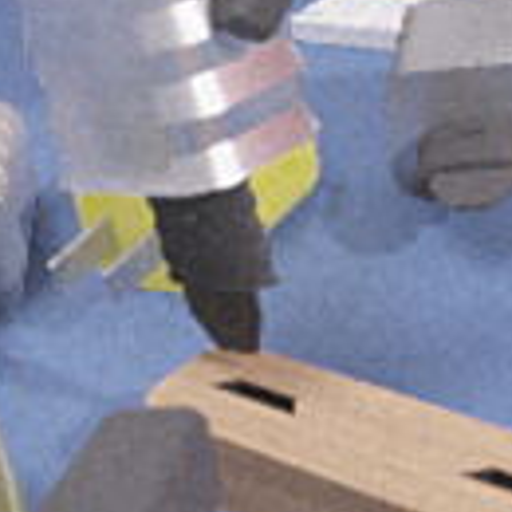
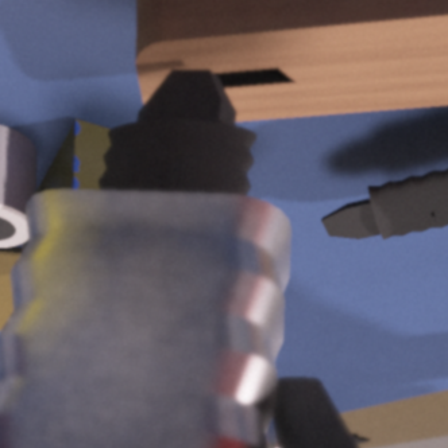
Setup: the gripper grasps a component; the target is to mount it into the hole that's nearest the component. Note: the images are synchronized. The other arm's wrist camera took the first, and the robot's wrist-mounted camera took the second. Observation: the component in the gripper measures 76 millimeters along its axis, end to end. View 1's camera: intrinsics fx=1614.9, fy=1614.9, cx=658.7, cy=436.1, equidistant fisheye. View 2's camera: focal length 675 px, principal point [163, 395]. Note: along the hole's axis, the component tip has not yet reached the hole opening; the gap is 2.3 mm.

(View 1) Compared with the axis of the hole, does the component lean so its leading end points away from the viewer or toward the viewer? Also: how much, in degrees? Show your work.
If it were straight, the component would be seen about 59° from end-on
It's seen about 68° from end-on
Its rear end leans 68 - 59 = 9° away from the viewer, so its leading end points toward the viewer
Final answer: toward, 9°
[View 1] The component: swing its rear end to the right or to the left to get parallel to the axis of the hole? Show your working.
Leading end at [241, 351]
50 mm back along its center line: [157, 33]
If it were straight, that would be at [176, 42]
The difference has a component of 18.1 px to the left
At about 7.22 px/mm, that's 18.1 / 7.22 = 2.5 mm
Its rear end leans asin(2.5 / 50) = 3° that way, so its leading end points to the right
Final answer: right
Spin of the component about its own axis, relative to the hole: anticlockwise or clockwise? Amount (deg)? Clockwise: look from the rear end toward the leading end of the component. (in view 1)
anticlockwise, 3°
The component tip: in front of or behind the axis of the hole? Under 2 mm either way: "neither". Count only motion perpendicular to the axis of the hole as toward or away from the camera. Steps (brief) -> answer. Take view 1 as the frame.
View 1: leading end at [241, 351], hole at [259, 394]
View 2: leading end at [191, 72], hole at [240, 79]
Let g be the gap along the axis, d the offset away from view 1's camera, and s the offset to the right in view 1
s ≈ -1.1 mm
In view 1 it looks 6.9 mm out along the axis: 0.85 g + 0.53 d = 6.9
In view 2 it looks -1.6 mm out along the axis: 0.77 g - 0.43 d - 0.48 s = -1.6
Solving: g = 2.4 mm, d = 9.2 mm
Final answer: behind
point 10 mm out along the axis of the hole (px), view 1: [246, 336]
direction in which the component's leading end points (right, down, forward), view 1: [0.15, 0.87, 0.48]
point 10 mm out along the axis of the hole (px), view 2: [243, 132]
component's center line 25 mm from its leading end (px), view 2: [168, 211]
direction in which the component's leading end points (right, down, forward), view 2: [0.14, -0.94, 0.30]
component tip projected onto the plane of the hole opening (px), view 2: [190, 60]
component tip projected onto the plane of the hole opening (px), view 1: [244, 364]
